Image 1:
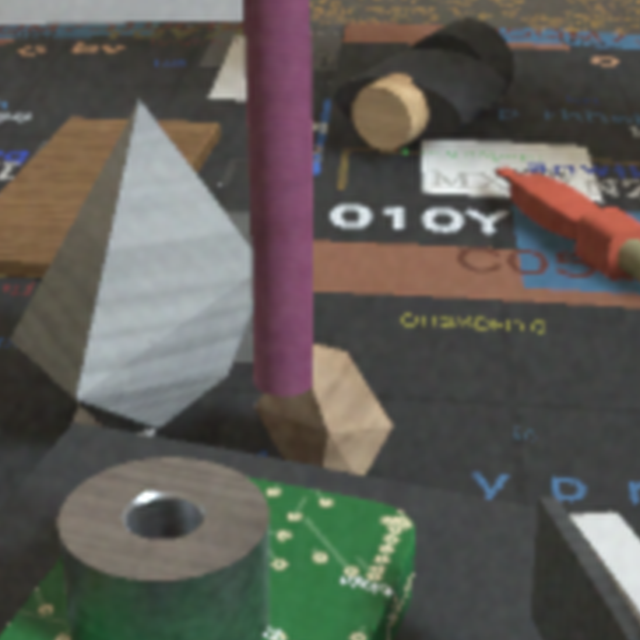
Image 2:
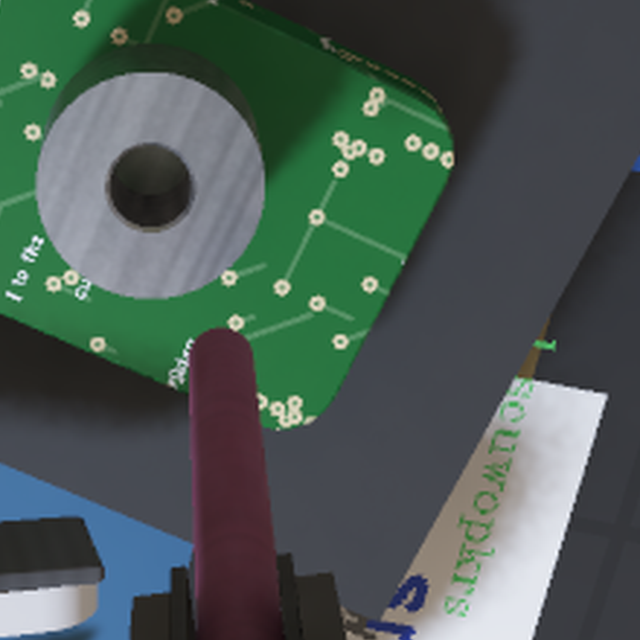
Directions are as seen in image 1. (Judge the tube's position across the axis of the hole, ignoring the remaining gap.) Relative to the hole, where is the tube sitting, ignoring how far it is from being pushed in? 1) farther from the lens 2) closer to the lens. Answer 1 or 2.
1
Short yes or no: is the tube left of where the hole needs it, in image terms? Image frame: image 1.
No
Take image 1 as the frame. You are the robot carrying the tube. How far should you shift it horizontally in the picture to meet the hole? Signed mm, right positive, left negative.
-12.8 mm
